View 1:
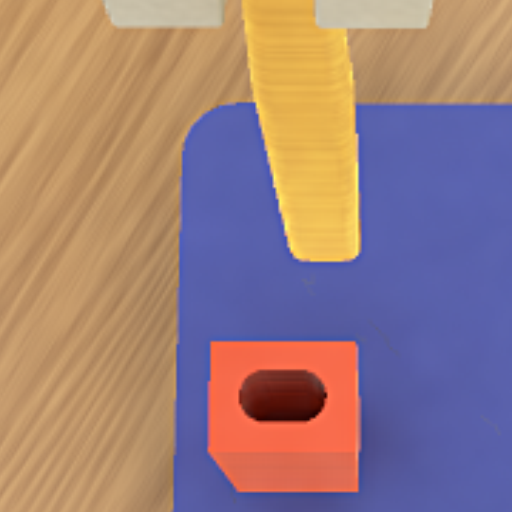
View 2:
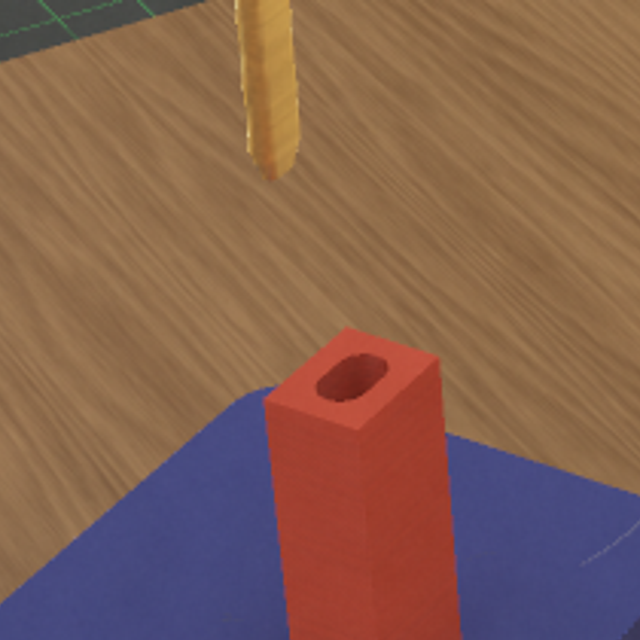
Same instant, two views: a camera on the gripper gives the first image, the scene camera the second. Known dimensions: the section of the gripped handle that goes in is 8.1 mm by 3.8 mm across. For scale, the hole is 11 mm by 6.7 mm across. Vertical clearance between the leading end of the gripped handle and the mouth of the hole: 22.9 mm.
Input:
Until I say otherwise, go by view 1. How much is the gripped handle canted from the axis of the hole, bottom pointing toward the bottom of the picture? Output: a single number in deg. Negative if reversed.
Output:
-1

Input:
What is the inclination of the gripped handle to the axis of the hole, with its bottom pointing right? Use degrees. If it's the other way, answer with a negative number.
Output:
0

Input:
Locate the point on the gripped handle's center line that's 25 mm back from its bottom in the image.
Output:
[318, 196]

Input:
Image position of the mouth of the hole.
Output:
[282, 395]

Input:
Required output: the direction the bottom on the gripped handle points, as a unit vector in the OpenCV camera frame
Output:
[-0.01, 0.19, 0.98]

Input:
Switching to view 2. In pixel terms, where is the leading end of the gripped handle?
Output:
[277, 170]

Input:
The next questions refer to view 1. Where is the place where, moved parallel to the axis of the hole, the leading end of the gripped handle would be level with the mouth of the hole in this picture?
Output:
[331, 294]

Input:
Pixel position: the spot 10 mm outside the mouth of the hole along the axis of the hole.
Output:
[278, 382]

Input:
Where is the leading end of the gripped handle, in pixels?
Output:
[326, 251]

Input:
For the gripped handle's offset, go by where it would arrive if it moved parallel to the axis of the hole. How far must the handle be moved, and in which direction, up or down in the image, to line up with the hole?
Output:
12.9 mm down

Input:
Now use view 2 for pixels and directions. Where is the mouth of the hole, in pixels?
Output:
[352, 377]

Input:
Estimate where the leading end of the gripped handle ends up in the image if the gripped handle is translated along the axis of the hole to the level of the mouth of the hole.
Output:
[293, 326]

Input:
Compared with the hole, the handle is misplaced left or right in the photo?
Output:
Left

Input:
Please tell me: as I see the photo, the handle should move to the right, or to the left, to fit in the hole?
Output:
To the right
